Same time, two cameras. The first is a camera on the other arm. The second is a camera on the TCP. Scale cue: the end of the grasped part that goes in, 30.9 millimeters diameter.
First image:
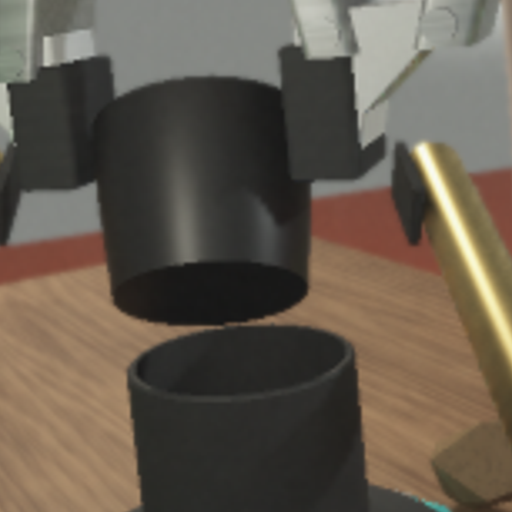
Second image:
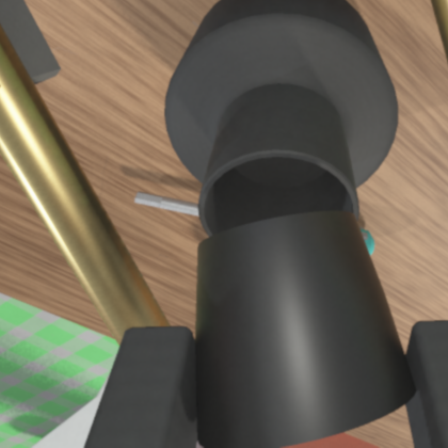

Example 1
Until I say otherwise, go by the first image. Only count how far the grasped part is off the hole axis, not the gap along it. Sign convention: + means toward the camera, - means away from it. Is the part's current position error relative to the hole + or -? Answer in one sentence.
The error is +.
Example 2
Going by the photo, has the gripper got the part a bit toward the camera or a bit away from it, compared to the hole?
A bit toward the camera, 6.9 mm.
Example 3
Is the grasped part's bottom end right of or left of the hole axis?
Left
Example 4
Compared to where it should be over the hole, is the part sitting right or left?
left
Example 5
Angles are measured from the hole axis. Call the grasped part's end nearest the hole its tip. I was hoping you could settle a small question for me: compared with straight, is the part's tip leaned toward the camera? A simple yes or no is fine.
Yes
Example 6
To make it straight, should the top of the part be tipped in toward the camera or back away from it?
It should be tipped 34 degrees in toward the camera.
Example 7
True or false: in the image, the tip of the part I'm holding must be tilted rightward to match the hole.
True
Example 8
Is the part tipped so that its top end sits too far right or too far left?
right
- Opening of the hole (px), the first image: [240, 357]
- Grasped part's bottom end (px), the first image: [210, 296]
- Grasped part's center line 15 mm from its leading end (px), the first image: [204, 198]
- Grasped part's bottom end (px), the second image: [278, 233]
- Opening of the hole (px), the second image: [279, 215]
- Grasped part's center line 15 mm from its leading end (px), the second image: [294, 326]
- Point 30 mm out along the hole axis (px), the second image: [273, 363]
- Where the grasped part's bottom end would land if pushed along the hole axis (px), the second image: [279, 188]
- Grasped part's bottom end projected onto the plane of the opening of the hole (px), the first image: [218, 375]
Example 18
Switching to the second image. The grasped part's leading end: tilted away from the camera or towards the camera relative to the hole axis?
Towards
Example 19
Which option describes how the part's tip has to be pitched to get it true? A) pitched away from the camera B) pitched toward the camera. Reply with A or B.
A
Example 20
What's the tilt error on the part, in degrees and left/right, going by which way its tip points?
12° left
